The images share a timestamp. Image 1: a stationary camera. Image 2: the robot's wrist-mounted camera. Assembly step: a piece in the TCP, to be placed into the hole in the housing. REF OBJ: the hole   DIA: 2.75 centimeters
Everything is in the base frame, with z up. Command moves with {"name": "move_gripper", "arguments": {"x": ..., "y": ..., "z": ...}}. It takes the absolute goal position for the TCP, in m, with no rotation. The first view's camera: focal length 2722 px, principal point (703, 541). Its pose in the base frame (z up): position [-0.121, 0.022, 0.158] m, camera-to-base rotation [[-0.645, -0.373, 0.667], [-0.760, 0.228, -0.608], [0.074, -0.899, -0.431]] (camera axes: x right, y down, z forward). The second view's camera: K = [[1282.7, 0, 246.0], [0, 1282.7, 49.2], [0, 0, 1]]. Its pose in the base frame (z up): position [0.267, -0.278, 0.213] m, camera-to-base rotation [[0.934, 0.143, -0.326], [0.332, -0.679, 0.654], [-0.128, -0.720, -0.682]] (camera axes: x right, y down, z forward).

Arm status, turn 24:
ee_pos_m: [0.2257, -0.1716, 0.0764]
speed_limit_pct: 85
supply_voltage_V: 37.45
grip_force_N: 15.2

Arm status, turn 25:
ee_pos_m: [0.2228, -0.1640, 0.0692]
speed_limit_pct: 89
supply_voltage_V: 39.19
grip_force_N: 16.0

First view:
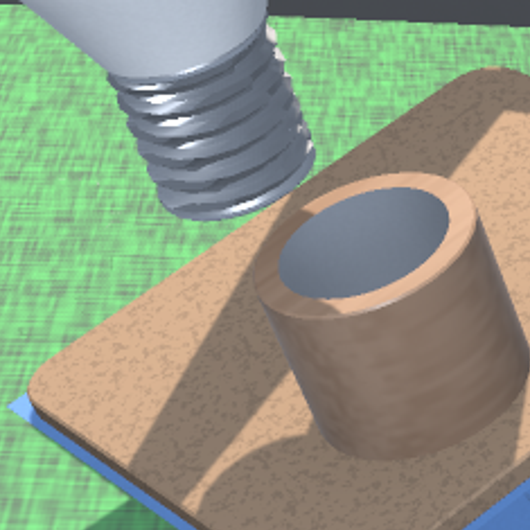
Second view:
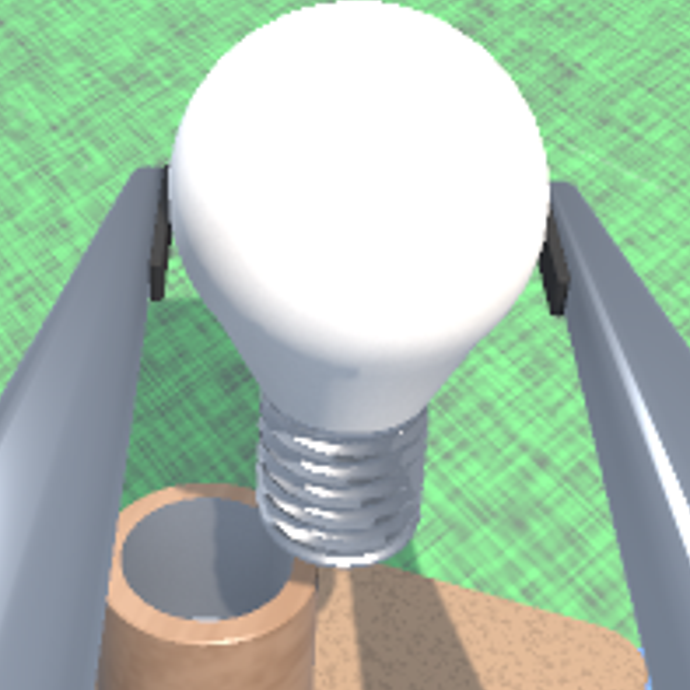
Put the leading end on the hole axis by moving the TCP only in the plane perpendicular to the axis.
{"name": "move_gripper", "arguments": {"x": 0.2036, "y": -0.1700, "z": 0.0720}}

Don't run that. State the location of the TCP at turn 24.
[0.2257, -0.1716, 0.0764]
